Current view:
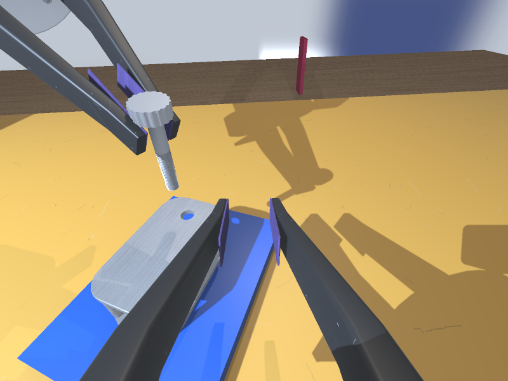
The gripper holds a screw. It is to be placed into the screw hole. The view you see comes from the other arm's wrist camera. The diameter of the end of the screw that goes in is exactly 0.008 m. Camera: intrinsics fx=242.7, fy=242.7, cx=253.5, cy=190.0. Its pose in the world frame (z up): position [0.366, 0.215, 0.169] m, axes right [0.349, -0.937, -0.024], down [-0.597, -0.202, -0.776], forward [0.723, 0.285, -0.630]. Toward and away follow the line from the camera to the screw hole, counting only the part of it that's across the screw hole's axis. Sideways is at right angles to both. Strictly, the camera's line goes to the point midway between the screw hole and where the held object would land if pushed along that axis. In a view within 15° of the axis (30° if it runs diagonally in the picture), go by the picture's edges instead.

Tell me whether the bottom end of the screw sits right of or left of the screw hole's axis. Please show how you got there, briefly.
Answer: Tip at (172, 186), screw hole at (187, 214)
Gap along the axis ≈ 27.4 mm
Pushed straight in, it lands at (182, 217)
Its miss has a component of 5.8 px left
Scale that way ≈ 1.5 px/mm
Offset = 5.8 / 1.5 = 3.9 mm
So: left

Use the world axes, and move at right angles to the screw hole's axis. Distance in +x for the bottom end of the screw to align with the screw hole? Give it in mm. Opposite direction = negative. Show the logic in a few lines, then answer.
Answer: Move right ≈ 3.9 mm, along [0.69, -0.73, 0.00]
Move away from the camera ≈ 1.0 mm, along [0.73, 0.69, 0.00]
x: 3.9 × 0.69 + 1.0 × 0.73 = 3.4 mm
So: 3.4

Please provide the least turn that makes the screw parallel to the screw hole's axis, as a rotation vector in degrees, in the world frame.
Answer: [-8, 7, 0]

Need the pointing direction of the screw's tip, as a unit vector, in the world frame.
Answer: [0.13, 0.13, -0.98]

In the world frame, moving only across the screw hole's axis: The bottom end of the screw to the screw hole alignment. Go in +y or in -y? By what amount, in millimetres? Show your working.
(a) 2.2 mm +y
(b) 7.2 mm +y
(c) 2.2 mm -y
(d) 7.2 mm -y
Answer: Move right ≈ 3.9 mm, along [0.69, -0.73, 0.00]
Move away from the camera ≈ 1.0 mm, along [0.73, 0.69, 0.00]
y: 3.9 × -0.73 + 1.0 × 0.69 = -2.2 mm
So: c

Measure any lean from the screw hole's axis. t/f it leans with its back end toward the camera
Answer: true

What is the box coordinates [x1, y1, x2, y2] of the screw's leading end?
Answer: [166, 182, 179, 191]

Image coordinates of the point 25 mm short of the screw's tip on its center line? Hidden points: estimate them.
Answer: (164, 155)

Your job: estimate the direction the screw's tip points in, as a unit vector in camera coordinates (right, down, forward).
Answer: [-0.06, 0.66, 0.75]

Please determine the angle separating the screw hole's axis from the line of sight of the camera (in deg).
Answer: 48

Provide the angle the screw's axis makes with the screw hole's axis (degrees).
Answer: 11
